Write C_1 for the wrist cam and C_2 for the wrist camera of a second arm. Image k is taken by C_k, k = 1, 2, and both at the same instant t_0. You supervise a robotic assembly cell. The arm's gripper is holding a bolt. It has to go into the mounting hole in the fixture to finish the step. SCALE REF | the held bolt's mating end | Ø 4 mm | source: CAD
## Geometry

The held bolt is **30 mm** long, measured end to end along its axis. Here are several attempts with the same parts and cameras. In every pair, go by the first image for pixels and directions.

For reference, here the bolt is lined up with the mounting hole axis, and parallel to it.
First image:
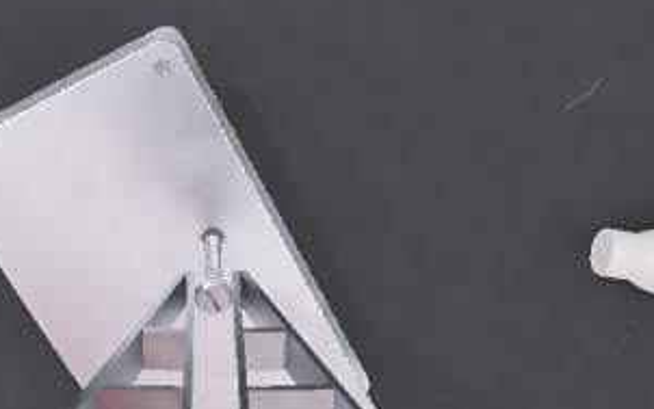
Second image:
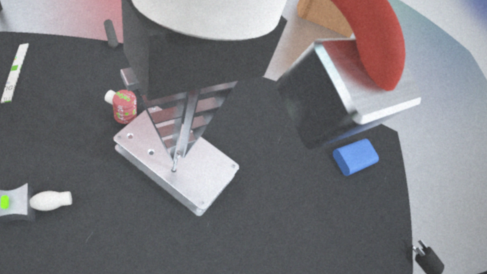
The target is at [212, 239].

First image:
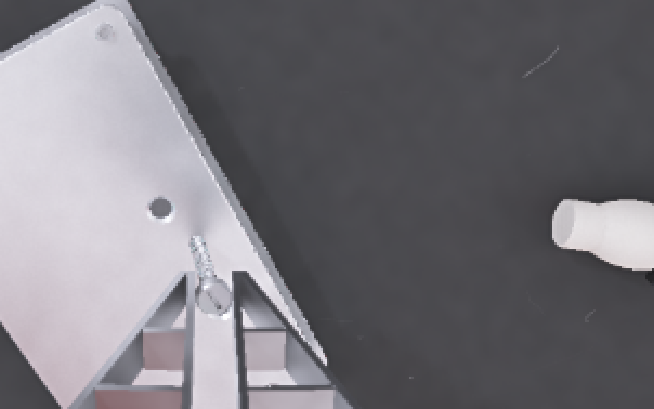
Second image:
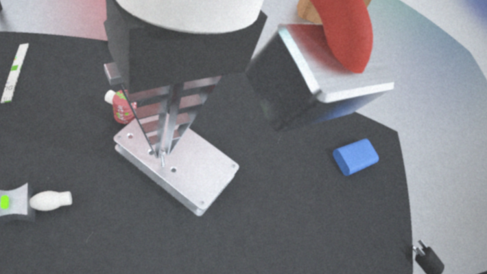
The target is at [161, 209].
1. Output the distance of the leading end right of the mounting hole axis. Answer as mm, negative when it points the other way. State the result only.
8
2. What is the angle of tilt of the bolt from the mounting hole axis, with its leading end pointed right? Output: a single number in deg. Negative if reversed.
-6
